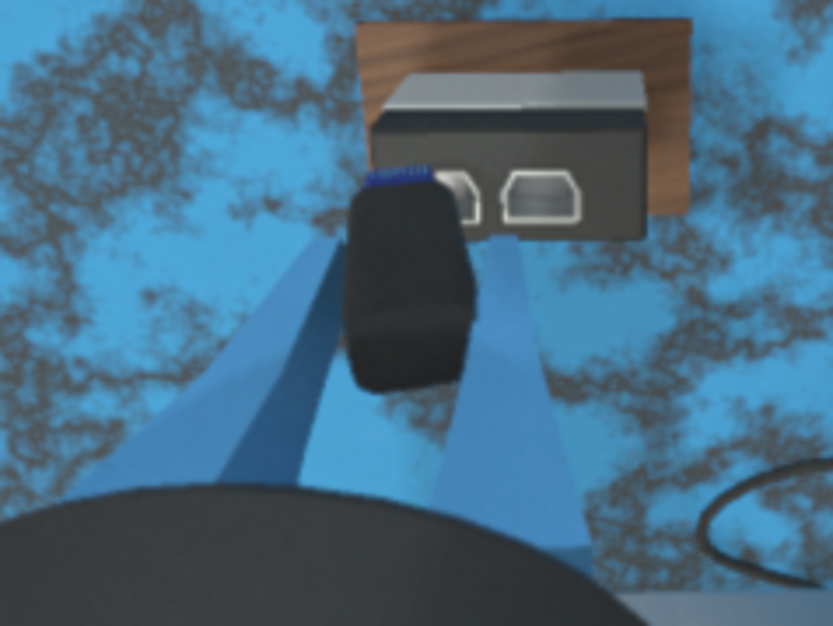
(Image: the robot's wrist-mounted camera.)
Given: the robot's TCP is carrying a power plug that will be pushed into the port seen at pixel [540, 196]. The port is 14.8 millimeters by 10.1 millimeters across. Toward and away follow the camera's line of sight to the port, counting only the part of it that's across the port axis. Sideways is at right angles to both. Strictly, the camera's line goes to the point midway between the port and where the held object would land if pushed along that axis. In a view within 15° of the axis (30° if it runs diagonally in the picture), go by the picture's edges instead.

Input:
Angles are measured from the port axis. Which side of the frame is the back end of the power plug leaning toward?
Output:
Right
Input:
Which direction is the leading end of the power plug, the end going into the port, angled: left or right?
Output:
left
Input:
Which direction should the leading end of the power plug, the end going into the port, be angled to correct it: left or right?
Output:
right
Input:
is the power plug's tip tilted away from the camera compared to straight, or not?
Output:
yes
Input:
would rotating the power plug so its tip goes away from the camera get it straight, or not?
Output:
no
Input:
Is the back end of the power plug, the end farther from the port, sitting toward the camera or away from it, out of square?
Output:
Toward the camera
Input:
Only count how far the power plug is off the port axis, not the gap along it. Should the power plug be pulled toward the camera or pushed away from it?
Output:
pushed
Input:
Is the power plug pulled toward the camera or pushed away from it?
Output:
pulled
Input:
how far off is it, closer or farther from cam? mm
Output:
closer, 3.8 mm
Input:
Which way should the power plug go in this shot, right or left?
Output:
It should go right.
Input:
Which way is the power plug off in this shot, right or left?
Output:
It's off to the left.
